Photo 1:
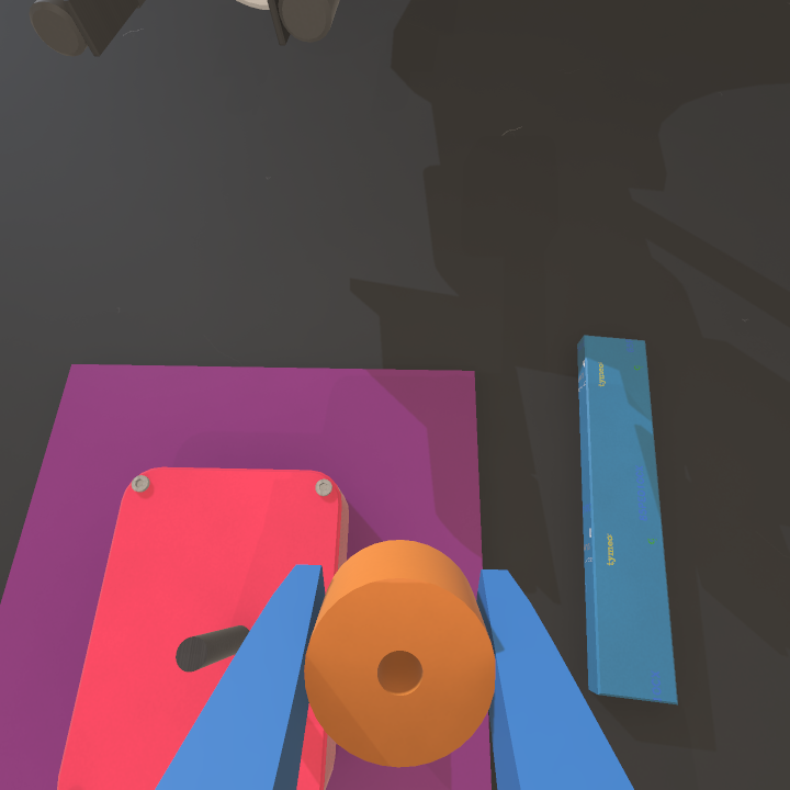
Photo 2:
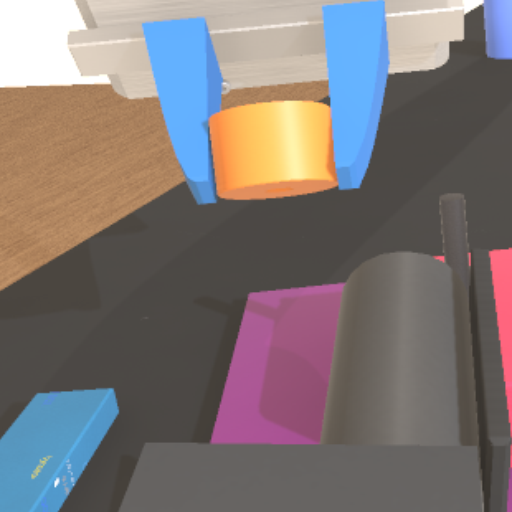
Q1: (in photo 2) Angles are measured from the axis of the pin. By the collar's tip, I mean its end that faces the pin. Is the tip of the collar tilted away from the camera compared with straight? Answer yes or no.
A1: no

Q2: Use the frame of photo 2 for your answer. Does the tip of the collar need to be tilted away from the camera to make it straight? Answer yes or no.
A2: yes

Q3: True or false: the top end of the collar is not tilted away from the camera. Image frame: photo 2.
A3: False

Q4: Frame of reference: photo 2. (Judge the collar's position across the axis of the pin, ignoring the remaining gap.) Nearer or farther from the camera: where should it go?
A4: farther

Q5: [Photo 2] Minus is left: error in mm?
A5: -43.0 mm

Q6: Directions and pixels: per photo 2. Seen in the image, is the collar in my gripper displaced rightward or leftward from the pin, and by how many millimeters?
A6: Leftward, 43.0 mm

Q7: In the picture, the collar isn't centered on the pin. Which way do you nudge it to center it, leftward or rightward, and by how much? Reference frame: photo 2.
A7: Rightward, 43.0 mm
